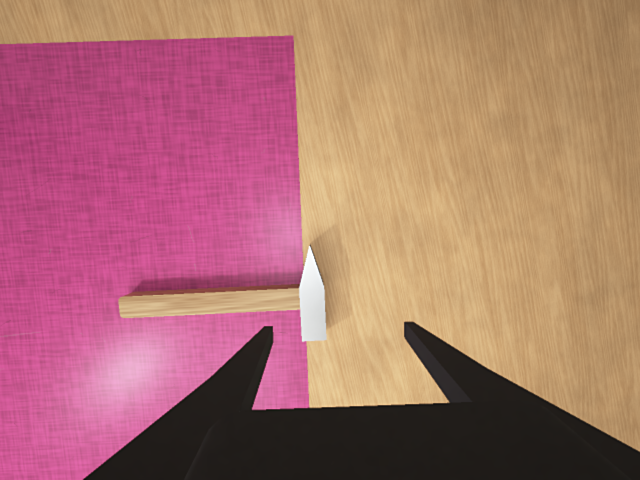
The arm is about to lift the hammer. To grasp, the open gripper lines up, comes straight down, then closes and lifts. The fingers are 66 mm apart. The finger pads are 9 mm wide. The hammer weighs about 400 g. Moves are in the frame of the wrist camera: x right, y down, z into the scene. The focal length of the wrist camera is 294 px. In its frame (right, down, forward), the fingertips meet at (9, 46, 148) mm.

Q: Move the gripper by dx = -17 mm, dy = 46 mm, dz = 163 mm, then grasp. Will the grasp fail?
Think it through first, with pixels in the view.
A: Open fingertips: (281, 327) and (343, 325)
Their height above the table: 9 mm
Way in: clear.
The fingers overlap it by 16 mm from their tips.
Width at the pads: 24 mm
Once gripped, the pads press on it head-on.
Weight: about 400 g
Center of mass: (301, 299), 33 mm horizontally from the middle of where it's gripped
The pads can hold that.
Answer: No

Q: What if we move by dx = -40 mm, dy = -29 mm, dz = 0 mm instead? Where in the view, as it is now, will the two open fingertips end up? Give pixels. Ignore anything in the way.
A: (194, 275) and (325, 271)

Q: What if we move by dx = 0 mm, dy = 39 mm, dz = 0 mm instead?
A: (273, 410) and (404, 406)

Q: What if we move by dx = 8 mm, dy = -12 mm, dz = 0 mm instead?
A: (288, 309) and (419, 305)

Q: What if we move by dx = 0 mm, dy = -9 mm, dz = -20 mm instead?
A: (265, 326) and (416, 321)
